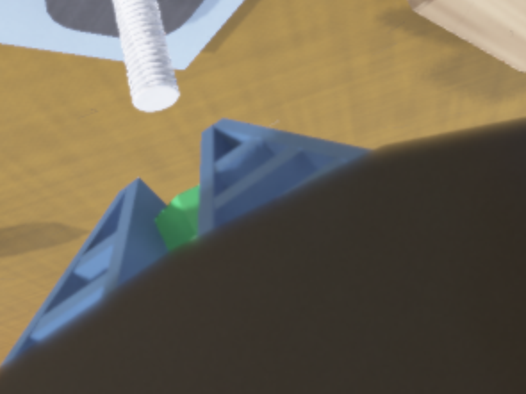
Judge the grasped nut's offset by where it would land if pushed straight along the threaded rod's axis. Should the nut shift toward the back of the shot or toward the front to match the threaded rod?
Toward the front
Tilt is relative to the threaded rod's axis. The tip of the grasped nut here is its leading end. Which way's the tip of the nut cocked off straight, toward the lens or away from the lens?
Toward
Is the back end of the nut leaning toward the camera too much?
No
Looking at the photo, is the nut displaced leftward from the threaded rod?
No
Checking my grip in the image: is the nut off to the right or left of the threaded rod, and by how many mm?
Right, 2.0 mm
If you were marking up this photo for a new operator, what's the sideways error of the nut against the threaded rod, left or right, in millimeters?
Right, 2.0 mm
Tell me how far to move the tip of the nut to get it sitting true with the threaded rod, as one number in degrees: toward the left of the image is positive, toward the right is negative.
-14°
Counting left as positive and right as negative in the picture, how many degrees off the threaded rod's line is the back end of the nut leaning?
-14°
